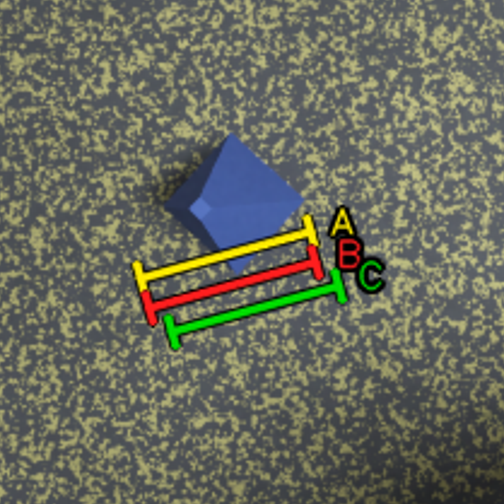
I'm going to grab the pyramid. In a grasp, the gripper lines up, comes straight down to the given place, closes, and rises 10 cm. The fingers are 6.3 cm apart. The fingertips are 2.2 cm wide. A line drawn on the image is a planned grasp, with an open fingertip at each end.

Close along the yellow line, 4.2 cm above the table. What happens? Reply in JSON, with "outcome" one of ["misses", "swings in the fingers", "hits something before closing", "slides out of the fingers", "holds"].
{"outcome": "slides out of the fingers"}
